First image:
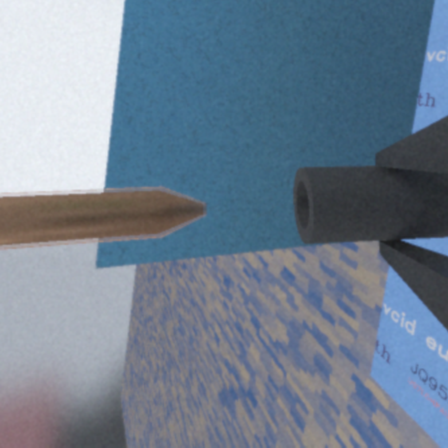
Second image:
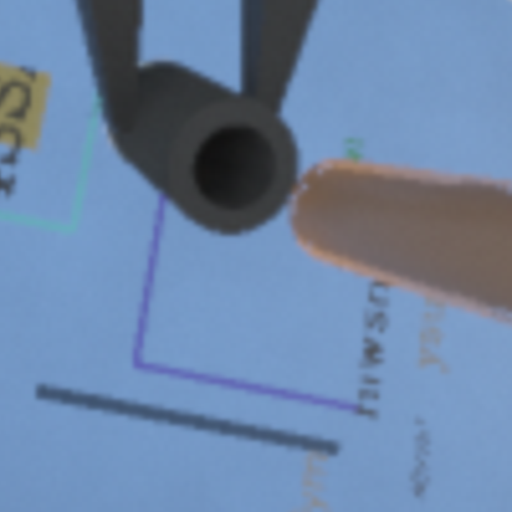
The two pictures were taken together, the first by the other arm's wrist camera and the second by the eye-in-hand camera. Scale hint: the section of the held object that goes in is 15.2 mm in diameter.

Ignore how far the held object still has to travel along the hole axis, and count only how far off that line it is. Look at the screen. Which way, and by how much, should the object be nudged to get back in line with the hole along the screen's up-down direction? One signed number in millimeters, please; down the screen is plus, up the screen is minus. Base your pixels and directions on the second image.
+1.6 mm
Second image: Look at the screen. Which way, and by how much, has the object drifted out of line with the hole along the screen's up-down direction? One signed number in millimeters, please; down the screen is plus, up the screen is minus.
-1.6 mm
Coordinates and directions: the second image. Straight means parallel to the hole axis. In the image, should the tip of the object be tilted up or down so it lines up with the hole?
up
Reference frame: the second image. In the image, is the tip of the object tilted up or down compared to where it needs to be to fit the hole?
down
